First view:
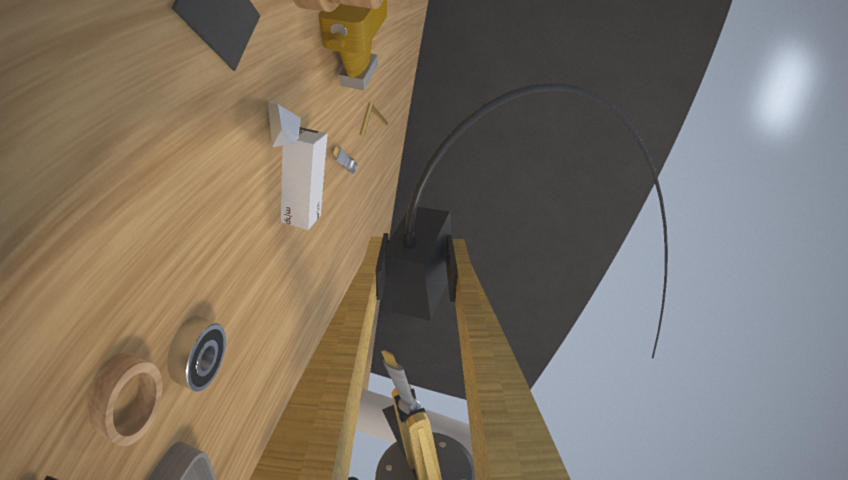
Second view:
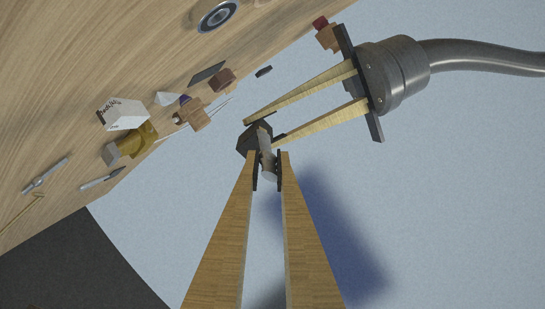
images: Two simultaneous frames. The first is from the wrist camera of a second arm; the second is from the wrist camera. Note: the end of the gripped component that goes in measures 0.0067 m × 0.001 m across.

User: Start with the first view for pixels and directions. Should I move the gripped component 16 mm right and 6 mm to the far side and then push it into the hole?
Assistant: No. Tilt the gripped component's rear end 4.4° left and 3.5° to the far side, pivoting on its tip. Twist it 13.2° clockwise, as seen from its rear end. Then make that move, and push it straight in.
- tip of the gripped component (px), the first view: [388, 353]
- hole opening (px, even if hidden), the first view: [418, 302]
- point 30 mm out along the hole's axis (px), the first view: [425, 346]
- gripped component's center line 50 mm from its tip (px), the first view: [411, 410]
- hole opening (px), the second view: [259, 139]
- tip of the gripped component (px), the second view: [262, 128]
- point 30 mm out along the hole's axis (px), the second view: [258, 155]
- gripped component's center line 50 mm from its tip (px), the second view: [268, 163]
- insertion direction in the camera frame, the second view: [-0.02, -0.42, 0.91]
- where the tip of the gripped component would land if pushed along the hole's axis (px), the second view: [262, 119]
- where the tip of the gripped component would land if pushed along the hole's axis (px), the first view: [379, 322]
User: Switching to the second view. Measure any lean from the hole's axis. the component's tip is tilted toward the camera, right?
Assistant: yes
